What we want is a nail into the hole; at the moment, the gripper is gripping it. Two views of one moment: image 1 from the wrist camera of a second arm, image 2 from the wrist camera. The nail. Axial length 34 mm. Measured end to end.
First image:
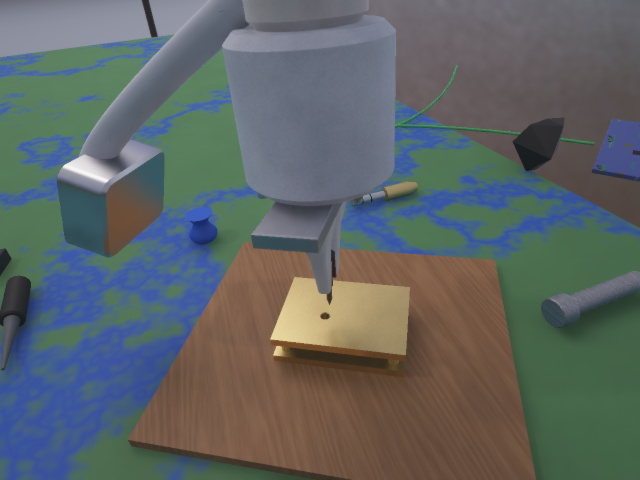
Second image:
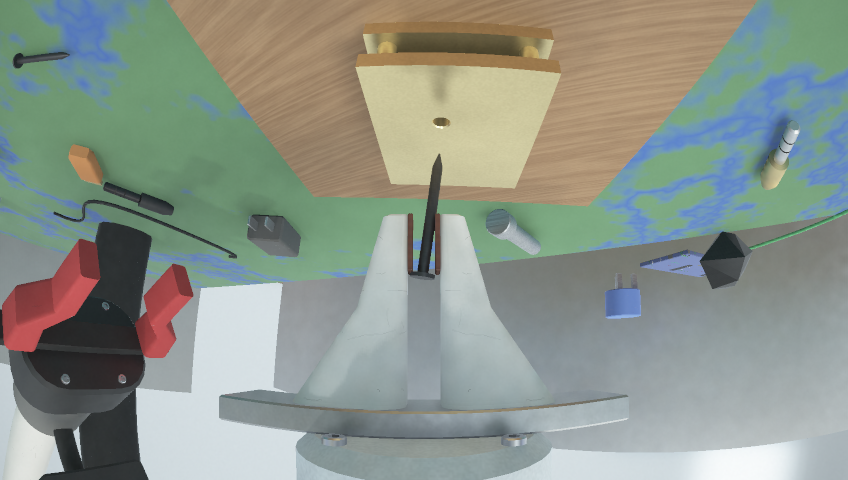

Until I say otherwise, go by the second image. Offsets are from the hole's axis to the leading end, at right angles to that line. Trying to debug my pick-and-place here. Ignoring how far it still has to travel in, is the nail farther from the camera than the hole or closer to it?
Farther
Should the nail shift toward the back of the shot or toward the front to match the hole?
Toward the front
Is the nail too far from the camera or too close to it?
Too far from the camera, by 2.7 mm.
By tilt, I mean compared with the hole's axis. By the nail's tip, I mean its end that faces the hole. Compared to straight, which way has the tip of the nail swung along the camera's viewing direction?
Toward the camera
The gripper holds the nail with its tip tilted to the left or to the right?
The tip is tilted to the right.
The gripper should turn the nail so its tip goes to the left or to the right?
So the tip goes to the left.
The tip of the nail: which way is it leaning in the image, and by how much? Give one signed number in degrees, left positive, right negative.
-5.0°
